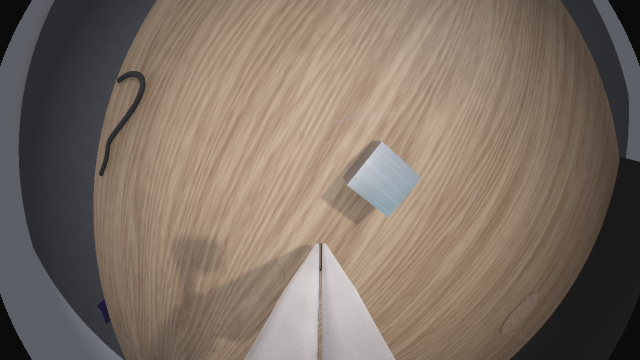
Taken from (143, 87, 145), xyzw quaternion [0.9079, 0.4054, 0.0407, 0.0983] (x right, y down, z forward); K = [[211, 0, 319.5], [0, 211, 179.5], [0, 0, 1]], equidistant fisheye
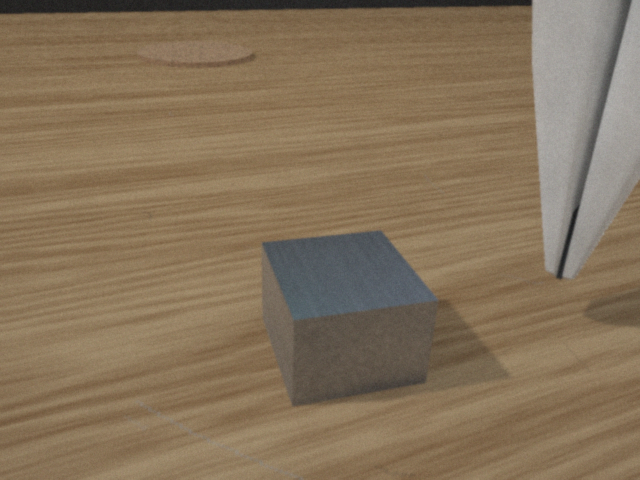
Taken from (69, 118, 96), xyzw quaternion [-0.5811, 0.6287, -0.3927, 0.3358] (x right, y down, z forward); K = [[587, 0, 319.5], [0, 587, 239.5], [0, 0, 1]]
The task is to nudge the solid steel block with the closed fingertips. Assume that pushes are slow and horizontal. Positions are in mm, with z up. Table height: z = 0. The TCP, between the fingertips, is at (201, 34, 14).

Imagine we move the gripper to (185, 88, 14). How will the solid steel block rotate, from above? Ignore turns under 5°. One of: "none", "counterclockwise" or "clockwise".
clockwise

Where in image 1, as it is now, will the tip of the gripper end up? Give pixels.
(366, 182)
